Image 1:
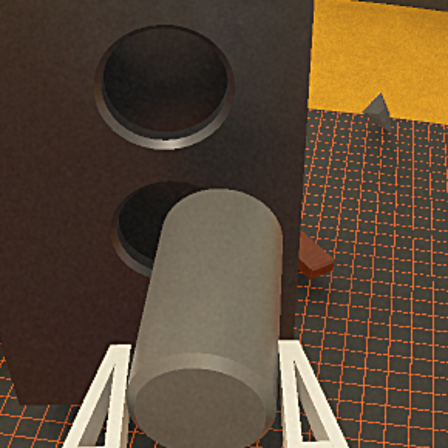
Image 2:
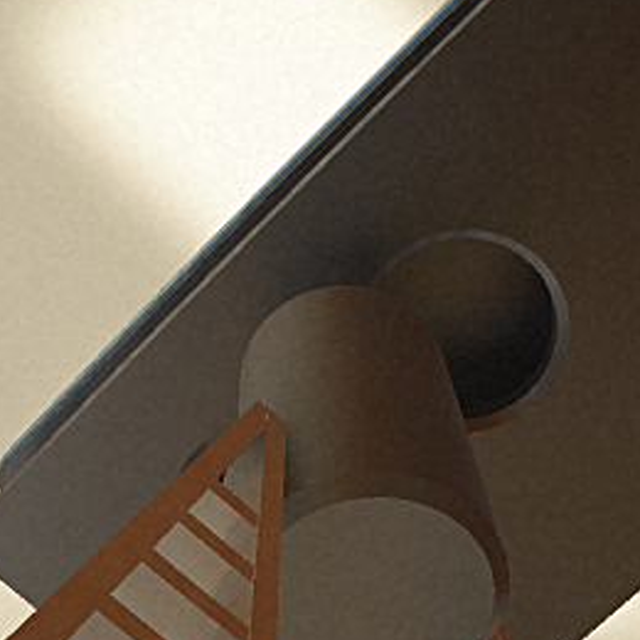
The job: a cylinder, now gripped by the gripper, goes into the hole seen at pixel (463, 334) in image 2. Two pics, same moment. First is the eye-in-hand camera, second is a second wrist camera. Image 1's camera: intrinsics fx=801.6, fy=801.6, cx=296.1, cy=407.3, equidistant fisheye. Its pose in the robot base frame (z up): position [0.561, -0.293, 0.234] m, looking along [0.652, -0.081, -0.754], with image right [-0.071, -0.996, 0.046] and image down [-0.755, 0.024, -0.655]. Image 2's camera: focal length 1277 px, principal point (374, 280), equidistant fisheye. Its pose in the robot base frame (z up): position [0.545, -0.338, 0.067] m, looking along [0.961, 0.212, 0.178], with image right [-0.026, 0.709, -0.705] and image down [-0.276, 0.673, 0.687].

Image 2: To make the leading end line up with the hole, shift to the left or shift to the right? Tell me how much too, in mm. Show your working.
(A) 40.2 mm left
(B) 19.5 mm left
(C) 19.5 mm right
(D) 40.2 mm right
Leading end at (342, 376), hole at (463, 334)
Gap along the axis ≈ 19.8 mm
Pushed straight in, it lands at (342, 334)
Its miss has a component of 120.1 px to the left
Scale that way ≈ 6.15 px/mm
Offset = 120.1 / 6.15 = 19.5 mm
=> C
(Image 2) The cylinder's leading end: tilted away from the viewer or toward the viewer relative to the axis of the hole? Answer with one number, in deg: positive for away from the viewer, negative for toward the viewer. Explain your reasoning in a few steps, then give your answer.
If it were straight, the cylinder would be seen about 20° from end-on
It's seen about 24° from end-on
Its rear end leans 24 - 20 = 4° away from the viewer, so its leading end points toward the viewer
=> -4
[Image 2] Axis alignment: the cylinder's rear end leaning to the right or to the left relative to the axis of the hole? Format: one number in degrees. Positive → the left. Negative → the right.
-2
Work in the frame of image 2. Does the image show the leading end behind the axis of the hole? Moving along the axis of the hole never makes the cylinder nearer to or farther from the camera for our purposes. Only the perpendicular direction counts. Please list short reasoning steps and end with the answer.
Image 2: leading end at (342, 376), hole at (463, 334)
Image 1: leading end at (222, 234), hole at (172, 233)
Let g be the gap along the axis, d the offset away from image 2's camera, and s the offset to the right in image 2
s ≈ -19.5 mm
In image 2 it looks 1.0 mm out along the axis: 0.33 g + 0.93 d + 0.13 s = 1.0
In image 1 it looks -0.5 mm out along the axis: 0.6 g - 0.4 d + 0.69 s = -0.5
Solving: g = 19.5 mm, d = -3.1 mm
=> no
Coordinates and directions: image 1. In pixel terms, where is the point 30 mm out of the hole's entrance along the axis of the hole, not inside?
(167, 304)
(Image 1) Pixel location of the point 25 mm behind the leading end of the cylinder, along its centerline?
(213, 300)
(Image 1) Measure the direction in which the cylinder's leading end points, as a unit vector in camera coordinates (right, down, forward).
[0.01, -0.75, 0.66]
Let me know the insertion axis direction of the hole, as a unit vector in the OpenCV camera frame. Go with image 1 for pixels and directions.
[-0.07, -0.76, 0.65]
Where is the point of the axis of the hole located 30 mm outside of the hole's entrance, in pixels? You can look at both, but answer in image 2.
(483, 401)
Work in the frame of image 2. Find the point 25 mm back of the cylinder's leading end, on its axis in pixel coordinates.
(353, 454)
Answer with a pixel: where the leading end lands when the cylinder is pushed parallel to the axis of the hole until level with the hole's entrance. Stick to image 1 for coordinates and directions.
(222, 191)
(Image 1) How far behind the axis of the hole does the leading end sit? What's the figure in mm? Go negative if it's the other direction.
-14.7
